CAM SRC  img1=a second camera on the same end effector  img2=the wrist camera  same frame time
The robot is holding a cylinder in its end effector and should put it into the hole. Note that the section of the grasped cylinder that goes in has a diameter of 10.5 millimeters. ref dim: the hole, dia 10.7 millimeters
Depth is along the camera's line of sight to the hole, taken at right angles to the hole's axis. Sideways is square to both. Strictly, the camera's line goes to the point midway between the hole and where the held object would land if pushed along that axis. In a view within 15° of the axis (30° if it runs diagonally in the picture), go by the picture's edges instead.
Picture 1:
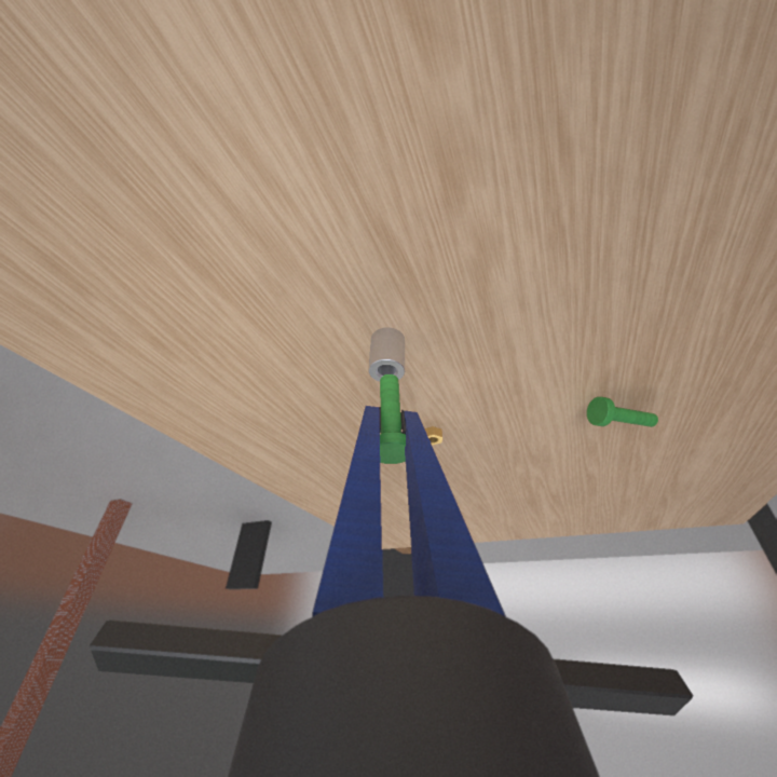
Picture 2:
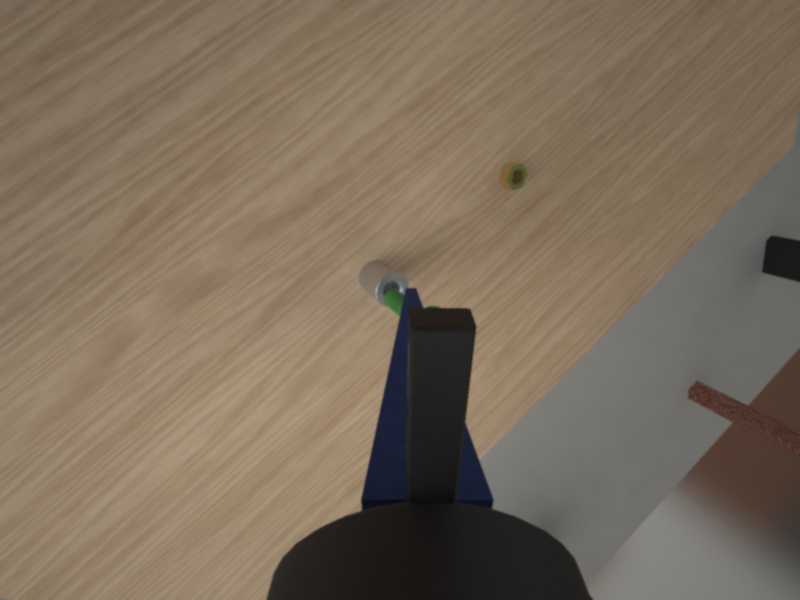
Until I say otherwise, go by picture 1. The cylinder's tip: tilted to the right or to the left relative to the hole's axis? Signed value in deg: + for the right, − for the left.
-3
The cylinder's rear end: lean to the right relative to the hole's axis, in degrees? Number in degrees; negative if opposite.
3
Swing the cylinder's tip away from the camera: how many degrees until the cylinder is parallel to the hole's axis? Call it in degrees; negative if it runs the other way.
-2
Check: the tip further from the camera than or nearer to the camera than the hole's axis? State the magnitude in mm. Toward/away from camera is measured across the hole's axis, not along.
Nearer, 5 mm
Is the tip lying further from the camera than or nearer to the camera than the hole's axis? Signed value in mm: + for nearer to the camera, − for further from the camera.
5
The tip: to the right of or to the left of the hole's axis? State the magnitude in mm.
Right, 2 mm
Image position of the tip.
(389, 380)
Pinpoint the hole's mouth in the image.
(386, 371)
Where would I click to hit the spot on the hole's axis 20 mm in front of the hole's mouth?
(385, 399)
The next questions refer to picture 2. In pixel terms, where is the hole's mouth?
(392, 290)
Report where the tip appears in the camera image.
(392, 297)
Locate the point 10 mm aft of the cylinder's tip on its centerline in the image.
(400, 304)
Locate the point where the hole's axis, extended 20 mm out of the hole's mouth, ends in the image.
(409, 303)
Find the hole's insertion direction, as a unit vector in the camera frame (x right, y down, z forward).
[-0.47, -0.37, 0.80]
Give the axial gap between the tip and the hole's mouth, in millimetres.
11 mm
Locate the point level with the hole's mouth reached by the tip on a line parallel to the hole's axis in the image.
(384, 291)
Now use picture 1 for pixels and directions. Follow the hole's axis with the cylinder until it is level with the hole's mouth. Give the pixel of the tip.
(389, 365)
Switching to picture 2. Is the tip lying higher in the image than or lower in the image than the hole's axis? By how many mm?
Lower, 3 mm
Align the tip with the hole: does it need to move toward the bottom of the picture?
No
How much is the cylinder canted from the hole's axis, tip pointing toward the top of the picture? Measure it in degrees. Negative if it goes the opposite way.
0
